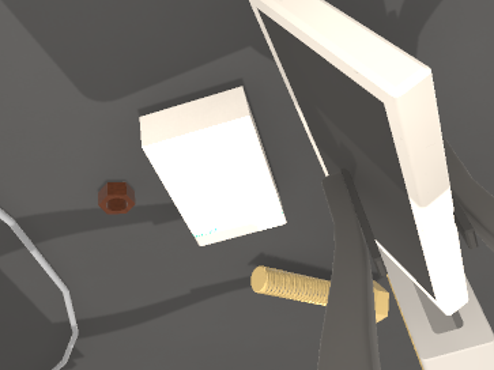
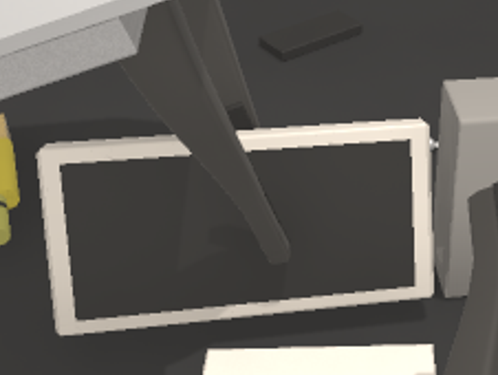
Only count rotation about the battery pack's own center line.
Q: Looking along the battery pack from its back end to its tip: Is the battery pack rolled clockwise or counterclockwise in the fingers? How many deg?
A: 22° counterclockwise
